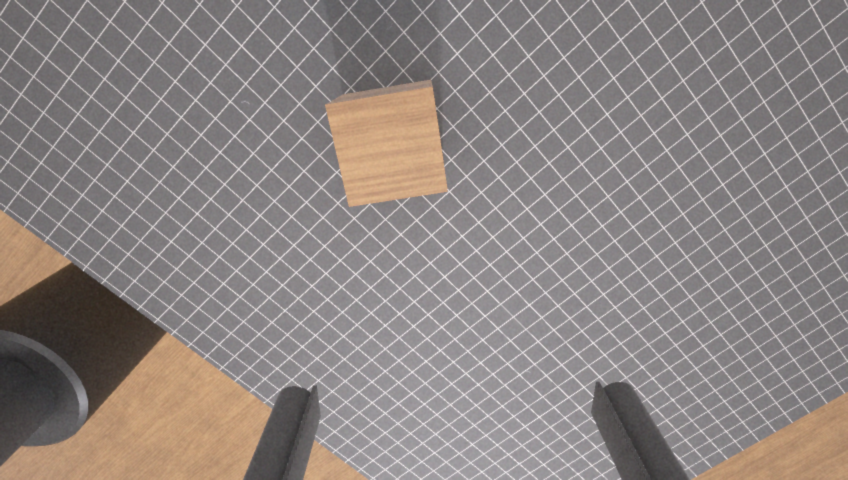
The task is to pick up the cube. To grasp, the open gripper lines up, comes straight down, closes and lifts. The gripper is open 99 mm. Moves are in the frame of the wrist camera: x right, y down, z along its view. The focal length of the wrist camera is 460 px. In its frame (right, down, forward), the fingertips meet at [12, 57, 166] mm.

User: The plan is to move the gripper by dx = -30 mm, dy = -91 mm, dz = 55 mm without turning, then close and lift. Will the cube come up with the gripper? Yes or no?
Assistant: Yes
